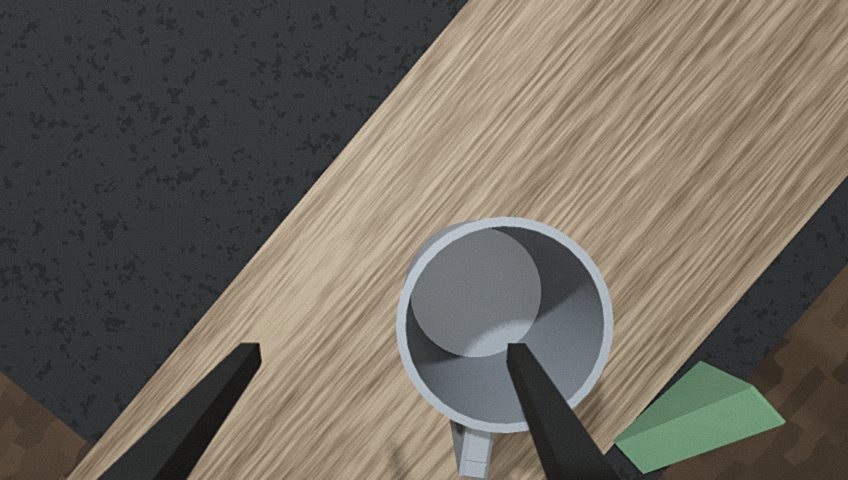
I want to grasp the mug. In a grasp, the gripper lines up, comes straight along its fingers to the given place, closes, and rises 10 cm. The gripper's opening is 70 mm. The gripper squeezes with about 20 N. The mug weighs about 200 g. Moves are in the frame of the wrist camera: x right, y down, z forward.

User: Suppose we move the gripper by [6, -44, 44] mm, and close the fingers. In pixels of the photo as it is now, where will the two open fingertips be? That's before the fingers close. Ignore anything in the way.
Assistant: [321, 209] and [497, 210]

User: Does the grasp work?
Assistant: No

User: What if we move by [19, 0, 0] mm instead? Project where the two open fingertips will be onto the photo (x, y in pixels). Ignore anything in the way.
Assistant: [329, 352] and [574, 352]

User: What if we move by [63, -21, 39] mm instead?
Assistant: [466, 267] and [646, 268]

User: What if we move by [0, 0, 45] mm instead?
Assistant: [309, 318] and [482, 319]

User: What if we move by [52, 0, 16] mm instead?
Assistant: [440, 338] and [654, 338]

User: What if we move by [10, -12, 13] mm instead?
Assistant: [310, 302] and [530, 303]

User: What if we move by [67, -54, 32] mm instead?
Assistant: [481, 180] and [670, 181]

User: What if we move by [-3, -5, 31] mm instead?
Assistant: [288, 313] and [479, 313]
